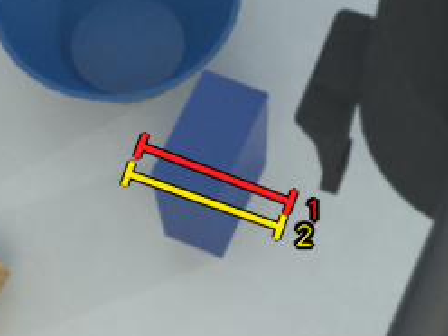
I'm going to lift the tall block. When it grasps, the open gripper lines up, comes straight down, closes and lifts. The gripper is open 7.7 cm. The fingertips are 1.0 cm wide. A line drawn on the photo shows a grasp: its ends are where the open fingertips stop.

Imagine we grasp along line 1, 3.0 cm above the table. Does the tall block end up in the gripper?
Yes.
